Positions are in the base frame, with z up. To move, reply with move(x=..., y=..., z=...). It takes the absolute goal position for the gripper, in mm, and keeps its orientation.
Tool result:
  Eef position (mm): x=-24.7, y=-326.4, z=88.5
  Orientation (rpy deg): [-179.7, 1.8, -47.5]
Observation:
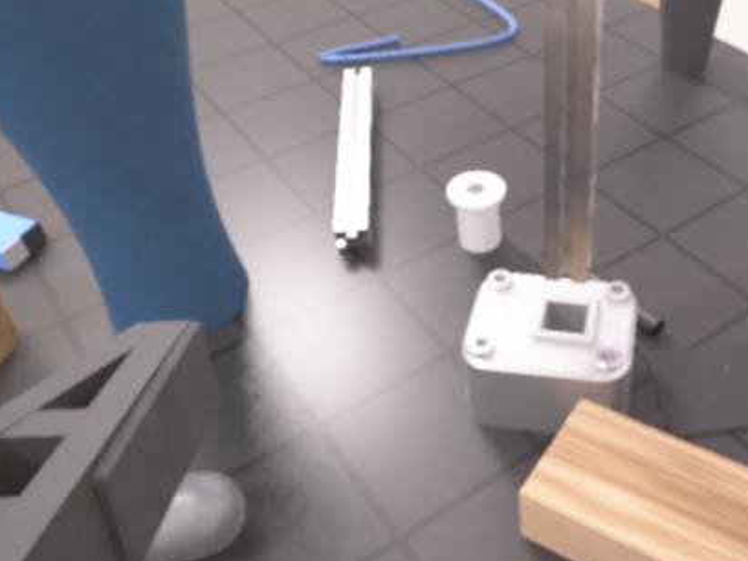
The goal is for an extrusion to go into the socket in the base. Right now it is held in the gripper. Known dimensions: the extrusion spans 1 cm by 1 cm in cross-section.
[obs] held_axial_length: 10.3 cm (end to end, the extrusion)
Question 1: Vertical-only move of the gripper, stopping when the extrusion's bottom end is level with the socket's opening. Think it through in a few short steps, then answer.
Now at x=-24.7, y=-326.4, z=88.5
Move by x=0.0, y=0.0, z=-13.7
x: -24.7 + 0.0 = -24.7
y: -326.4 + 0.0 = -326.4
z: 88.5 - 13.7 = 74.8
=> move(x=-24.7, y=-326.4, z=74.8)
